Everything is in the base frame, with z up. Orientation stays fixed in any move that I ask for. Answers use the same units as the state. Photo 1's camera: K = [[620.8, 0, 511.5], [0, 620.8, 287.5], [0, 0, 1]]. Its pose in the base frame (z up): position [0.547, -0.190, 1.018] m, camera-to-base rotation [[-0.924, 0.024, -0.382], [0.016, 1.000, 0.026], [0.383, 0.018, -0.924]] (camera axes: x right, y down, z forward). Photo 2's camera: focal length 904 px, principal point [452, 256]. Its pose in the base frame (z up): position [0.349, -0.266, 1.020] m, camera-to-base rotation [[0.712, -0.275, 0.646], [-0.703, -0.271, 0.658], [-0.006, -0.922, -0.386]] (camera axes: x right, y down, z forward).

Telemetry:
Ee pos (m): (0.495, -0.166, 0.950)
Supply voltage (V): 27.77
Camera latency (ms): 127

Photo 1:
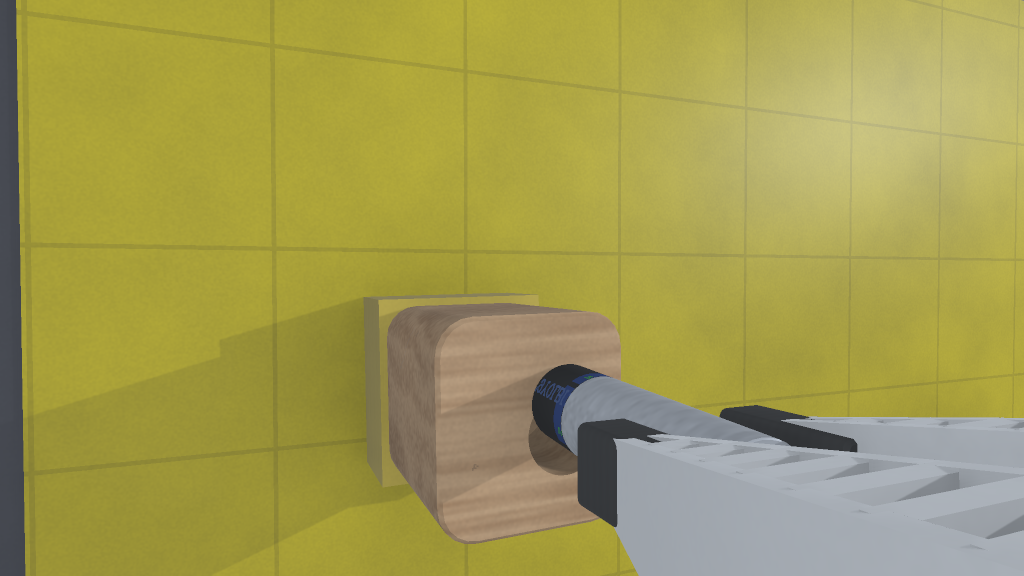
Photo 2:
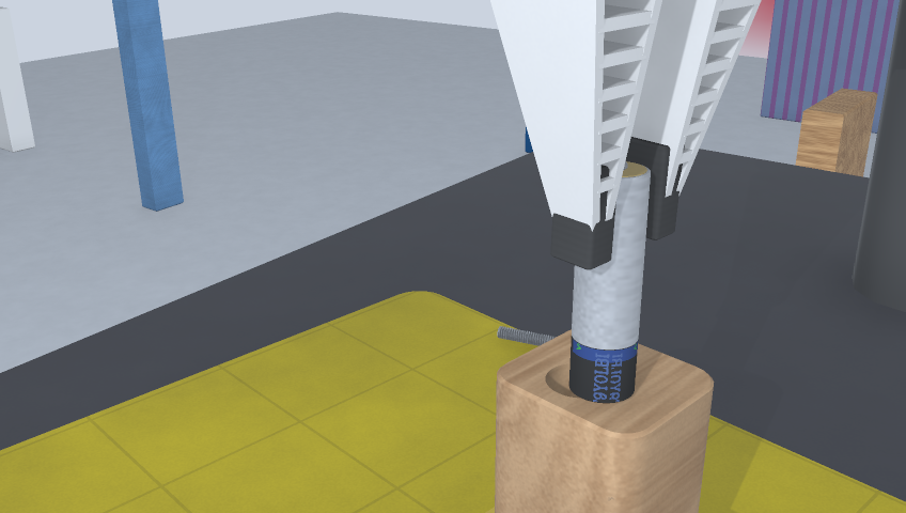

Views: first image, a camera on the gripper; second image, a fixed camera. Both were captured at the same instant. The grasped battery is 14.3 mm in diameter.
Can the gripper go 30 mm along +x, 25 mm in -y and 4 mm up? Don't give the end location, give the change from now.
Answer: (0.030, -0.025, 0.004)
